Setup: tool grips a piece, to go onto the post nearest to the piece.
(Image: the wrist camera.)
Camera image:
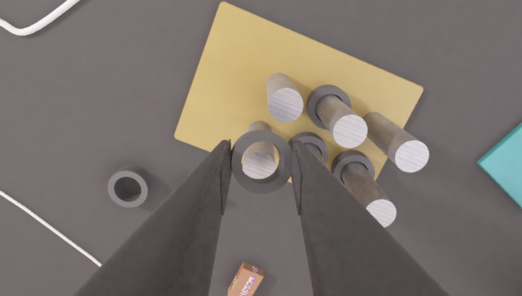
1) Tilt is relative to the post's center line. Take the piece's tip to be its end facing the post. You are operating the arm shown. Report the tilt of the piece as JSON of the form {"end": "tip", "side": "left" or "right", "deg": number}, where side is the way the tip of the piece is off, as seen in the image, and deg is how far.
{"end": "tip", "side": "left", "deg": 8.1}
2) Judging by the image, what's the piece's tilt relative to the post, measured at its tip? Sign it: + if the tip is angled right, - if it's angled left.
-8.1°
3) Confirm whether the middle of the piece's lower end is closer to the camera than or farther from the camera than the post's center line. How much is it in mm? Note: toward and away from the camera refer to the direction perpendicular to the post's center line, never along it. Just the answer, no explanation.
8.0 mm closer
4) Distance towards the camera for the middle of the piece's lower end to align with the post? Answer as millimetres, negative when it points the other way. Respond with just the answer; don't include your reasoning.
-8.0
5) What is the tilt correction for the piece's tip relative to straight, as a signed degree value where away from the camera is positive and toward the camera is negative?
-11.3°
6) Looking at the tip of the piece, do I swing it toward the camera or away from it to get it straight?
Toward
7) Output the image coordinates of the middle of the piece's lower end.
(259, 159)
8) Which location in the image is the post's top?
(259, 167)
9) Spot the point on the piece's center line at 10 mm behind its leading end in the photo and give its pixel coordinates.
(262, 162)
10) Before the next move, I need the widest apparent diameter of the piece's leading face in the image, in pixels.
59
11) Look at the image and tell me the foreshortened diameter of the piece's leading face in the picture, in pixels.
58
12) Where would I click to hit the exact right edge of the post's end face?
(275, 168)
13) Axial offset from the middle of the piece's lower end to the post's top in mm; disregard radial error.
10.7 mm
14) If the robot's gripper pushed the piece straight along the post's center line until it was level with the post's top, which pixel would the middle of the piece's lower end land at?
(259, 151)
